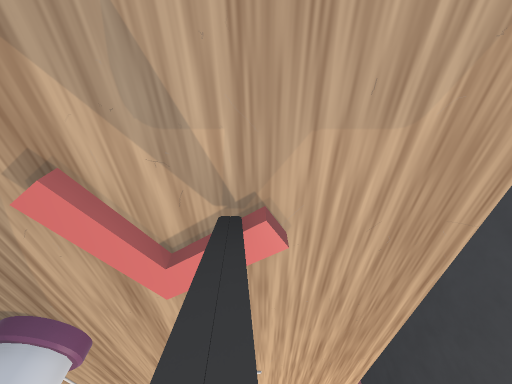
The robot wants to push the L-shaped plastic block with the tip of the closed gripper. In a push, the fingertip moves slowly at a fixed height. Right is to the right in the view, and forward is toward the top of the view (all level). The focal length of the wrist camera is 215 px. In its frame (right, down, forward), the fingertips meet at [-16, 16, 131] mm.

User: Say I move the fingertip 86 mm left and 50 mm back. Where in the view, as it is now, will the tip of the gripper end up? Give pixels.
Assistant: [118, 270]

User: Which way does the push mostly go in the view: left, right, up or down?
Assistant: left

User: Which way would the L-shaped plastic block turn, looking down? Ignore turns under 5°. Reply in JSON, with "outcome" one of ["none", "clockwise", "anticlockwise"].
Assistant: {"outcome": "none"}

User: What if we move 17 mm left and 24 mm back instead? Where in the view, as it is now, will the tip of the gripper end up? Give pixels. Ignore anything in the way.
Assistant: [207, 245]

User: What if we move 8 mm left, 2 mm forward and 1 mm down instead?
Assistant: [217, 214]

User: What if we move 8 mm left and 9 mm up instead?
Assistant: [215, 228]

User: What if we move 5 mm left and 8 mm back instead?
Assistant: [222, 228]

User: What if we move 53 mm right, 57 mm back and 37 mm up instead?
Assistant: [317, 327]

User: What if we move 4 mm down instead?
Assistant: [231, 213]
